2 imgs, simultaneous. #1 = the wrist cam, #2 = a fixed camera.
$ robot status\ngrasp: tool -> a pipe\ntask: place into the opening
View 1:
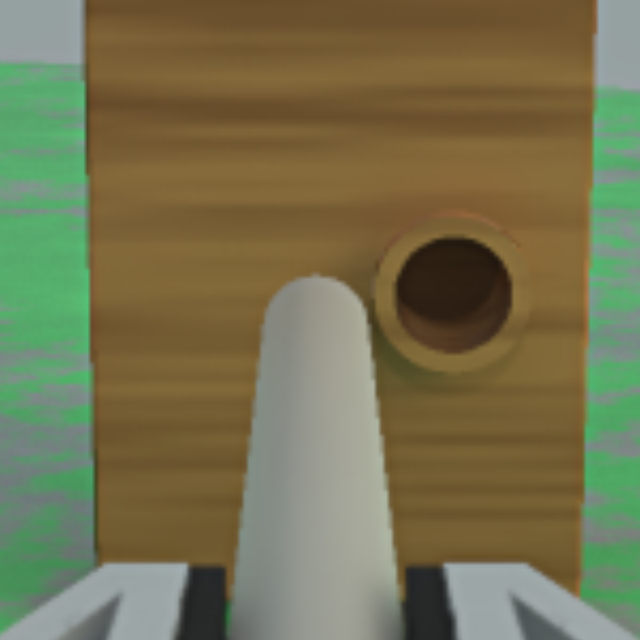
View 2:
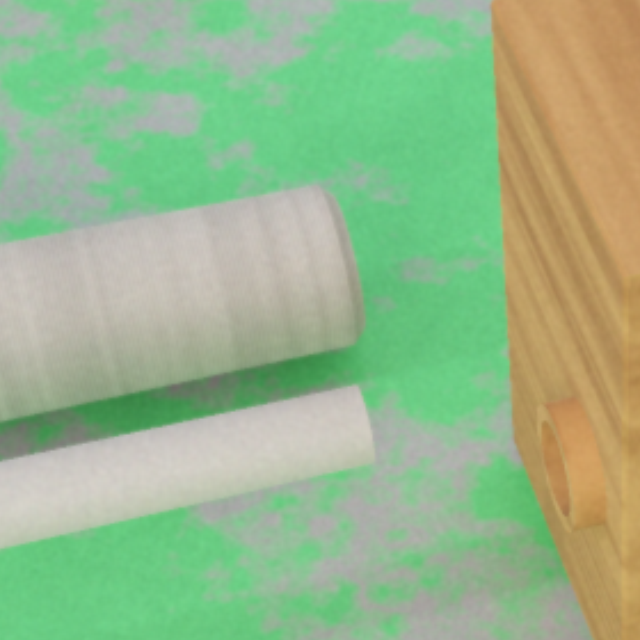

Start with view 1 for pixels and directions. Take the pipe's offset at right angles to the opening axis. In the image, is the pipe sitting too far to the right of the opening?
No

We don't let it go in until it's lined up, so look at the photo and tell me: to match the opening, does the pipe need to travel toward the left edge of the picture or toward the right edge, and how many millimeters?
Toward the right edge, 15 mm
